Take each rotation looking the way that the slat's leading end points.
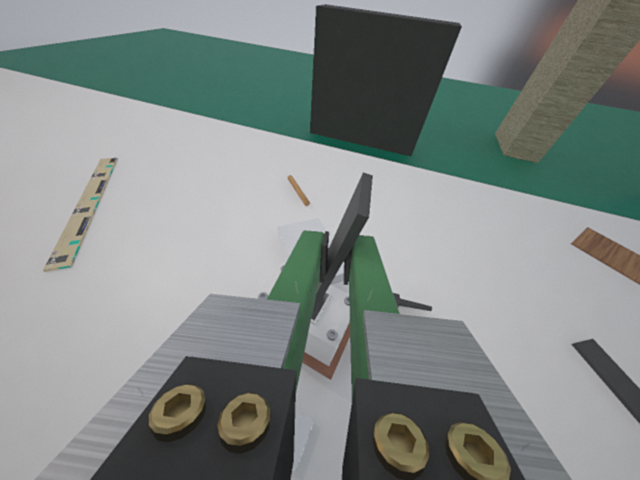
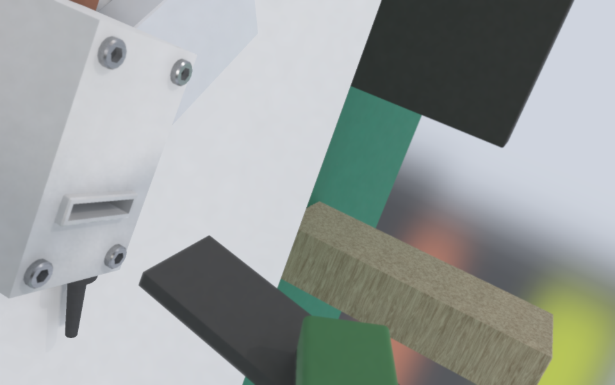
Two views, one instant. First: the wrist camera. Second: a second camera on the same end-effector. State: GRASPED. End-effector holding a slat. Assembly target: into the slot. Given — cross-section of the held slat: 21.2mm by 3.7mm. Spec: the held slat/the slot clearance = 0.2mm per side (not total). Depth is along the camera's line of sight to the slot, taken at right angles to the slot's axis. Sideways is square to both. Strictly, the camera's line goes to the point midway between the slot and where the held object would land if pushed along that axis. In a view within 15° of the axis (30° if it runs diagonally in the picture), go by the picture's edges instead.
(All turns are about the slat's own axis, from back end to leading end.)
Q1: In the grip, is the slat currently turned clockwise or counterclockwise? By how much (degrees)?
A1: Clockwise, 4 deg

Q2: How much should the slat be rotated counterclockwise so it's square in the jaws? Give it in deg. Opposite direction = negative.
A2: +4
